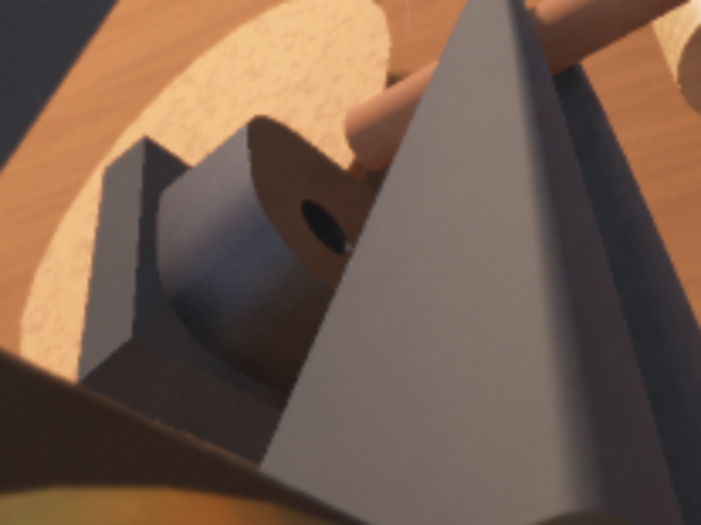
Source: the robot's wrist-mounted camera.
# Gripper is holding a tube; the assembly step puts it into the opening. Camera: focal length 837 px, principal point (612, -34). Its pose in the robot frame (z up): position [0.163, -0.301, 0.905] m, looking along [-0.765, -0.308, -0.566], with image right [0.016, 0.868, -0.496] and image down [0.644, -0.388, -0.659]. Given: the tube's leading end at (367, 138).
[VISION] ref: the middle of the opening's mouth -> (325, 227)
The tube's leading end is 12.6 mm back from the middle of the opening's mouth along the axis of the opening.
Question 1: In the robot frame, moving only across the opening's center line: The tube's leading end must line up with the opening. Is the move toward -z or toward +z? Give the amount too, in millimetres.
6.9 mm -z
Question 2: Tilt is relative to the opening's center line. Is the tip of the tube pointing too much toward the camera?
No
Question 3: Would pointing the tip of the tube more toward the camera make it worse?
No
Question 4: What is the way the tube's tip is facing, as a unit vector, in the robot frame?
[0.12, -0.99, -0.03]
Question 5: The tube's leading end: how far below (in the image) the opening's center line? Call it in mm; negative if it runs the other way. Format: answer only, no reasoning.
-5.3
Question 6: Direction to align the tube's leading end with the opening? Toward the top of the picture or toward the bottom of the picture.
Down
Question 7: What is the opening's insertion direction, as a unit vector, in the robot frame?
[0.47, -0.88, 0.00]
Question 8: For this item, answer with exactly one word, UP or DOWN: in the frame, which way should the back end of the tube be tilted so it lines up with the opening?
UP
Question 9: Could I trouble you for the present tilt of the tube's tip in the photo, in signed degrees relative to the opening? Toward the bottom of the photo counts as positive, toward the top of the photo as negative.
-10°
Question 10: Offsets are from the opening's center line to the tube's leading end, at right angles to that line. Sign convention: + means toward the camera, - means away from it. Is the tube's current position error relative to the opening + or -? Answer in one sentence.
The error is +.
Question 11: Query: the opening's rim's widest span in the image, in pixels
70
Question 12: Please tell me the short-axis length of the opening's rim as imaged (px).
26
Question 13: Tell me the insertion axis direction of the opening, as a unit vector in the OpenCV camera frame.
[-0.76, 0.65, -0.09]
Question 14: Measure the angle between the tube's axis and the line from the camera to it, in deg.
57
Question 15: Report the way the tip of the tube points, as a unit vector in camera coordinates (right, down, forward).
[-0.85, 0.48, 0.23]
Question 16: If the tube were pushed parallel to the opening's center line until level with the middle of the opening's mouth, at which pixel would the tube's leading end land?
(288, 204)
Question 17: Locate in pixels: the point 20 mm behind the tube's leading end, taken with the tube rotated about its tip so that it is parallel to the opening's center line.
(488, 36)
